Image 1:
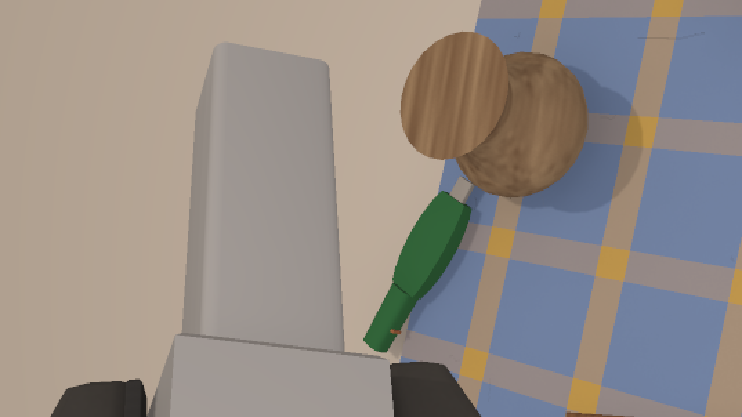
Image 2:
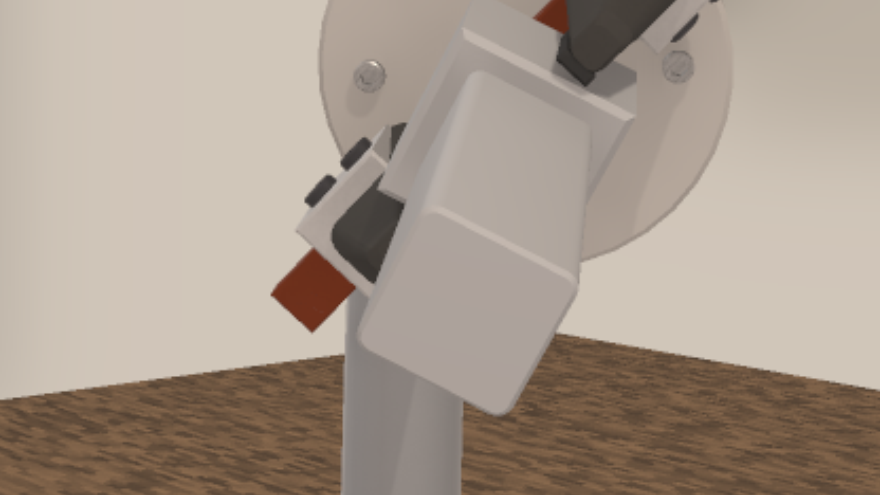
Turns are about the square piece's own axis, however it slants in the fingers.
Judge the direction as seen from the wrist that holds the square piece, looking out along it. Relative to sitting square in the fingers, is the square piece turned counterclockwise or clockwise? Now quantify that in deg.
clockwise, 16 deg
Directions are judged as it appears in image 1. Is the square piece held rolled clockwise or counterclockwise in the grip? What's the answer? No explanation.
clockwise
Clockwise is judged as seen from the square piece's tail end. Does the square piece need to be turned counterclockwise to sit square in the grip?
yes
